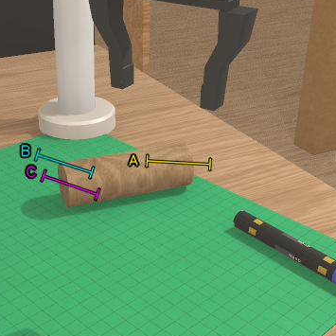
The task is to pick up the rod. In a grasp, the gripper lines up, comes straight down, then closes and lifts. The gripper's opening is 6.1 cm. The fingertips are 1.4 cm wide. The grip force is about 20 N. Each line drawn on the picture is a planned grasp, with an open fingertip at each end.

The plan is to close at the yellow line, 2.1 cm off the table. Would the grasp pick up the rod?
No.
